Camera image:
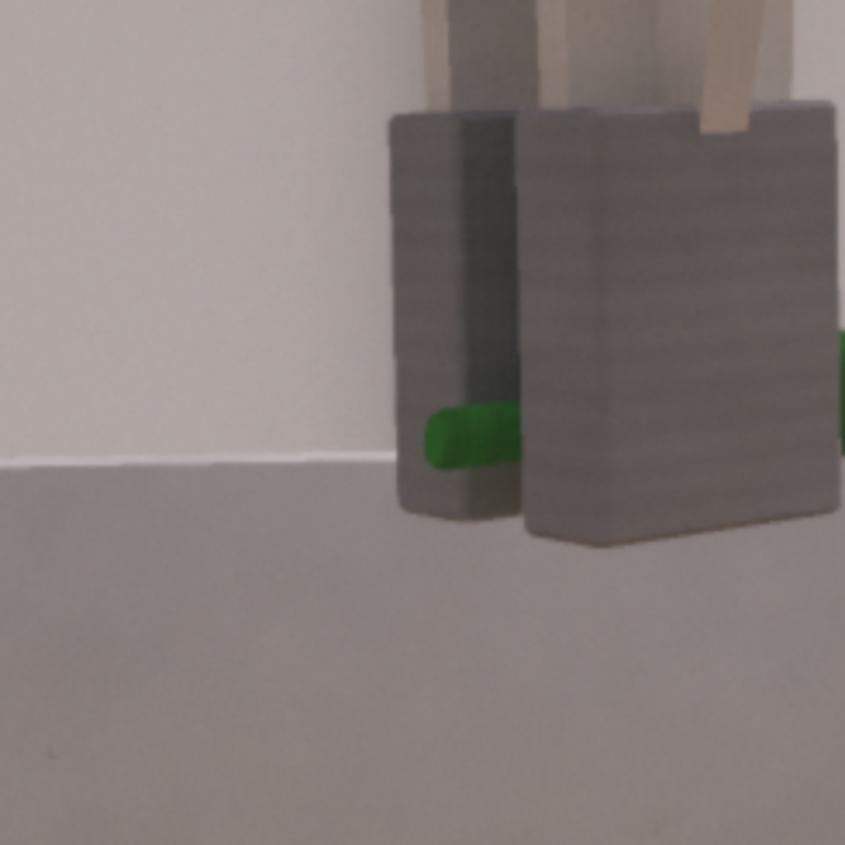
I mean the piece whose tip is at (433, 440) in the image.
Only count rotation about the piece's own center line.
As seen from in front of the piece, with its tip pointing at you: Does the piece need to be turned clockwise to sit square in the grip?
no
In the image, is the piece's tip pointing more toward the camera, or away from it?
toward
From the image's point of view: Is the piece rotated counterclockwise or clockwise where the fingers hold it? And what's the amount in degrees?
13° clockwise
